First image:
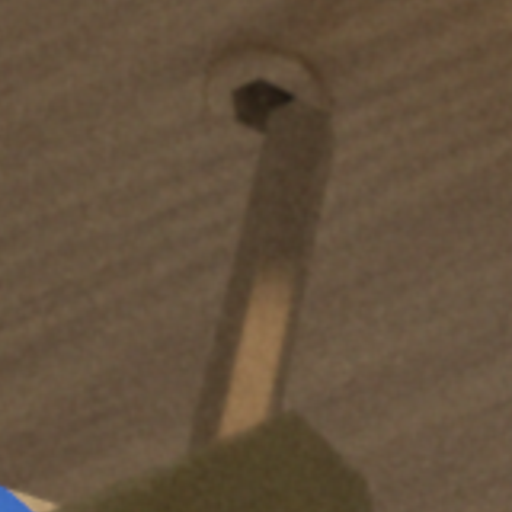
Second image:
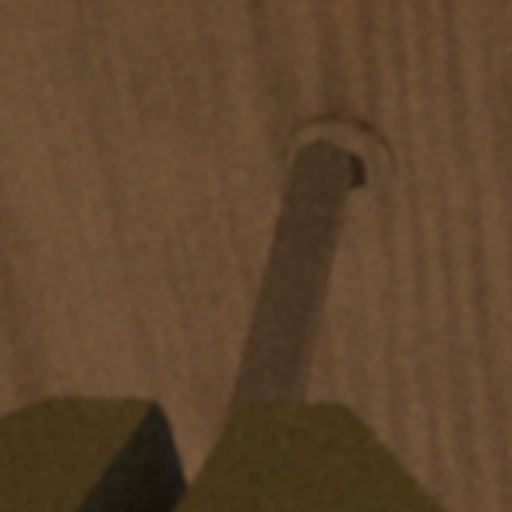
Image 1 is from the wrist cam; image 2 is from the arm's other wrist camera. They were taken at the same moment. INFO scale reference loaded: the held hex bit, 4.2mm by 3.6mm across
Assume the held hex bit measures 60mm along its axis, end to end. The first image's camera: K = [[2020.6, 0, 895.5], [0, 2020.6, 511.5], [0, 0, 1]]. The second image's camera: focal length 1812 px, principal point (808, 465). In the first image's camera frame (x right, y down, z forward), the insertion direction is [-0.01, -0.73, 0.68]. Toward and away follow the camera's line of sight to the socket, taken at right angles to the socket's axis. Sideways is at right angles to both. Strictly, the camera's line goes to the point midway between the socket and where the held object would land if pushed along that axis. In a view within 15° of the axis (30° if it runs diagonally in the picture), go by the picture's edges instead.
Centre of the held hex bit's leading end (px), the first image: (303, 124)
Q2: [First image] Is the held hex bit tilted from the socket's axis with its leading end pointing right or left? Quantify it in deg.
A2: Left, 3°
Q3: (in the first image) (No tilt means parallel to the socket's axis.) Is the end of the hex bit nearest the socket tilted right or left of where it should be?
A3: left
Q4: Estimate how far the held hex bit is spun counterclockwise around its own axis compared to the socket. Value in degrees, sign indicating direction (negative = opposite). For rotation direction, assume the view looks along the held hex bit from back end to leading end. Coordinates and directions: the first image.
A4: 2
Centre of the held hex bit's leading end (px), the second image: (324, 160)
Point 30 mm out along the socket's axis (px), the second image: (255, 472)
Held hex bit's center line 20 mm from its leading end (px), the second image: (279, 350)
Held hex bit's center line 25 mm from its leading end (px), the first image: (238, 413)
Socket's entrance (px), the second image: (337, 170)
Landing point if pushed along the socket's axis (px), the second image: (333, 128)
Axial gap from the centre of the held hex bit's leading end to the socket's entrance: 3.8 mm
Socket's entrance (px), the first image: (265, 108)
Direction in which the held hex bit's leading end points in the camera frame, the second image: [-0.05, -0.71, 0.71]
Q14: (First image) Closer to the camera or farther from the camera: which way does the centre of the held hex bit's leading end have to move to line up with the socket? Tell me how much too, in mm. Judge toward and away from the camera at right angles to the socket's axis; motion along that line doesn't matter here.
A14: Farther, 2.8 mm
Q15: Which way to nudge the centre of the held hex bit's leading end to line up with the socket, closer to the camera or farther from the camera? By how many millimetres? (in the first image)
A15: Farther, 2.8 mm
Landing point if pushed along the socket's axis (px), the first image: (315, 88)
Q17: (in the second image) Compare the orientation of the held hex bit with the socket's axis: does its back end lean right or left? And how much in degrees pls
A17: Right, 1°
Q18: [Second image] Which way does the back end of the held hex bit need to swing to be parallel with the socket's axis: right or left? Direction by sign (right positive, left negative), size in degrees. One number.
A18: -1
